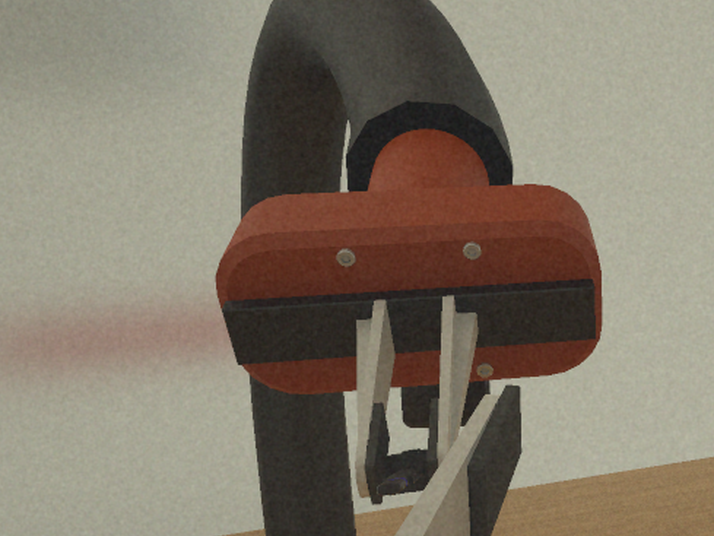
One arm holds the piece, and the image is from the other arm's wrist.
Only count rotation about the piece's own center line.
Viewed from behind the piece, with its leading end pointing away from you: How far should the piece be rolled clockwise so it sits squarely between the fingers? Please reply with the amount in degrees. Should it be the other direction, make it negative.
-4
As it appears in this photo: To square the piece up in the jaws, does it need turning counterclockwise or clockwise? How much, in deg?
Clockwise, 4 degrees
